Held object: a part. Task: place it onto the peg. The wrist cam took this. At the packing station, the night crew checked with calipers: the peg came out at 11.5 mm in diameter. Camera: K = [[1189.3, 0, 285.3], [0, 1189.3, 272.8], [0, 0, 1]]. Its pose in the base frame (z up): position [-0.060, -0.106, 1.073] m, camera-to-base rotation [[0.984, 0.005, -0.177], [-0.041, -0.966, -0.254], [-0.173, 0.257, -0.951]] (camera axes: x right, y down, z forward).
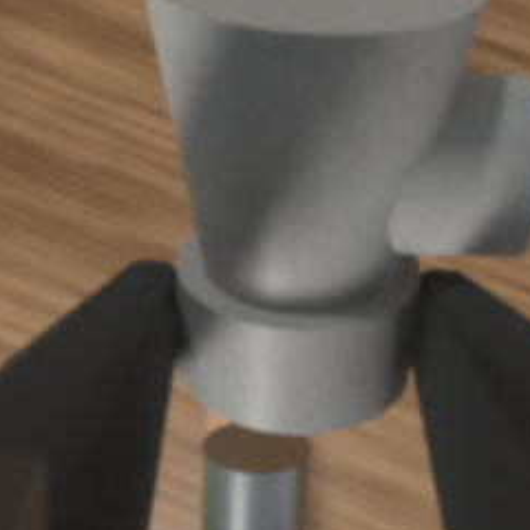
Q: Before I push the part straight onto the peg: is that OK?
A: No. Tilt the part's back end 10 degrees away from the camera, pivoting on its leading end. Move the part 3.4 mm left and 1.9 mm away from the camera. Then slide it straight on.

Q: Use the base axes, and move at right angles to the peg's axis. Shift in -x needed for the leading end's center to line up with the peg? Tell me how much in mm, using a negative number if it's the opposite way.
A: 3.6

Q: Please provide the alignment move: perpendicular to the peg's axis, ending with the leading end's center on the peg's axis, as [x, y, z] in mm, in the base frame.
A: [-3.6, 0.5, -1.3]

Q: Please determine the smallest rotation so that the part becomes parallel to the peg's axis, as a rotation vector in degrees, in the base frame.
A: [-10, 1, 2]
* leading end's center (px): (293, 363)
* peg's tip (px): (257, 446)
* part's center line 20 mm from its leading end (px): (303, 185)
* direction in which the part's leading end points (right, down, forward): [-0.04, 0.86, 0.51]
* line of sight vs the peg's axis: 61 degrees
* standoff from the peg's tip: 10.6 mm
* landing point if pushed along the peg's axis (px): (289, 456)
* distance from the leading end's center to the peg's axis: 3.9 mm
